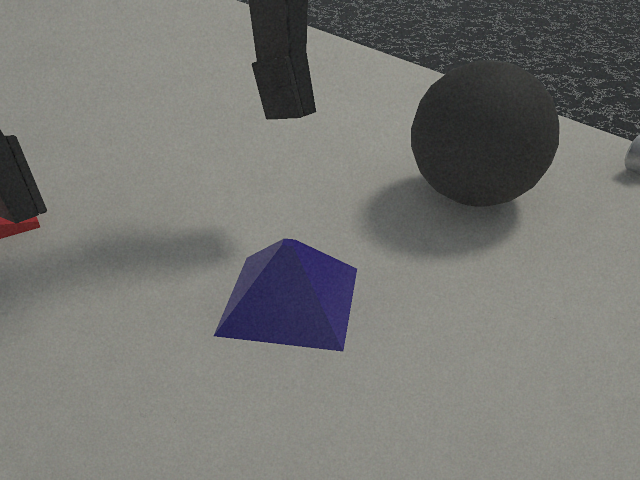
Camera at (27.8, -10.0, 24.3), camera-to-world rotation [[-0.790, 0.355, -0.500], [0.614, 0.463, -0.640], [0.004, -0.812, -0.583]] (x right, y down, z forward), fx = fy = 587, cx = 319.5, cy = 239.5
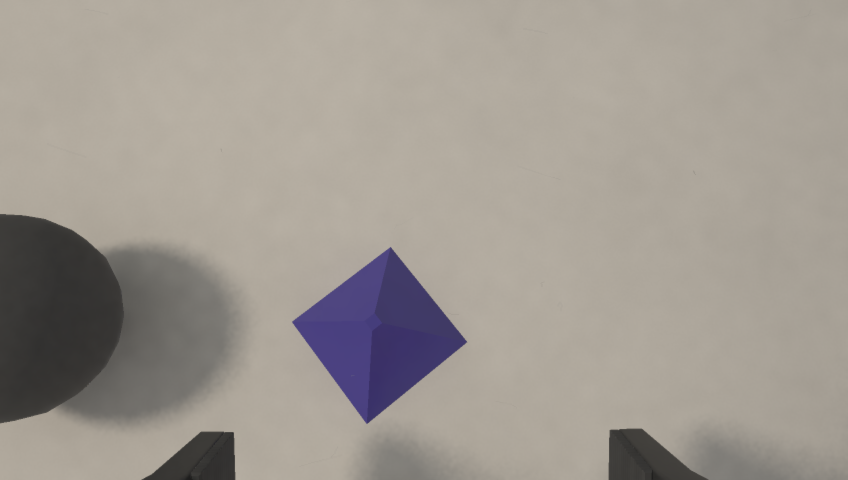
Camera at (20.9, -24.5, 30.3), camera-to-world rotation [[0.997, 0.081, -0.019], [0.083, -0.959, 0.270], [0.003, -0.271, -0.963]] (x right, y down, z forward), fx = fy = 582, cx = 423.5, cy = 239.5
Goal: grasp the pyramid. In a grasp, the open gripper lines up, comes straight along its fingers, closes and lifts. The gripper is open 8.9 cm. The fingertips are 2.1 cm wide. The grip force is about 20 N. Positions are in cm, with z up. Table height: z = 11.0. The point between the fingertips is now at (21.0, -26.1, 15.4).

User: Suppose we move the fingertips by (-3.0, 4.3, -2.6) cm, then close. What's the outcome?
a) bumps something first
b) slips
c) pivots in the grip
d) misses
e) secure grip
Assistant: b
